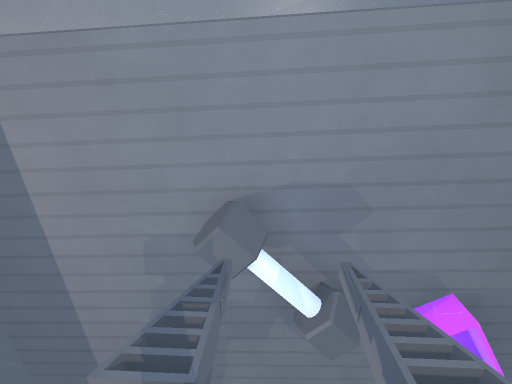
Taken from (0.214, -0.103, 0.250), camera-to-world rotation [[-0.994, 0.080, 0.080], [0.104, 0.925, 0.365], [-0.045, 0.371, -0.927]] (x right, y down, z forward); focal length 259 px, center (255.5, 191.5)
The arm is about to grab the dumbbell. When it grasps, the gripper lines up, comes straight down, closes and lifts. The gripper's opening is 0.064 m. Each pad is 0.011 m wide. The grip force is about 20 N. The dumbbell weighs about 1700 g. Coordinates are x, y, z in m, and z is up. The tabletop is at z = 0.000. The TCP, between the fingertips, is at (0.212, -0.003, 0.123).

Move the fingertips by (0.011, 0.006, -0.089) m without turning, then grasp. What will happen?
A finger hits the dumbbell on the way in.

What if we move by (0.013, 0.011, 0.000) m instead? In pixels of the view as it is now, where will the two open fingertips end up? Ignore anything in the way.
(214, 282) and (318, 285)

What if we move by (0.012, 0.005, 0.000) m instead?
(213, 274) and (318, 277)

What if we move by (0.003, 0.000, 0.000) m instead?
(227, 266) and (334, 269)

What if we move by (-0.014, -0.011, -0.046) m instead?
(256, 213) and (343, 215)
